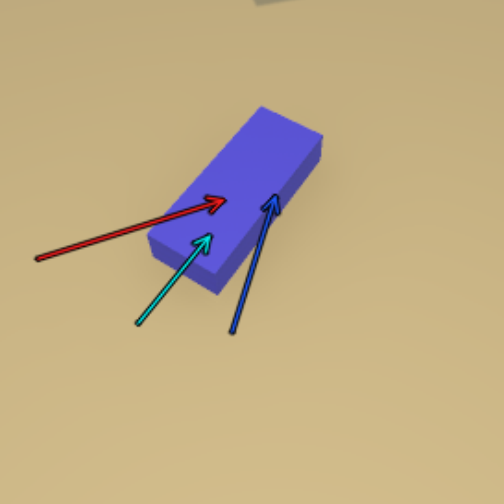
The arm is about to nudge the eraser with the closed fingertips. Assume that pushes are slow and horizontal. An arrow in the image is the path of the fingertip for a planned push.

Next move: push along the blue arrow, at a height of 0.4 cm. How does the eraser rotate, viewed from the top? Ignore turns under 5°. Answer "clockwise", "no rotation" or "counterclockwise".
no rotation
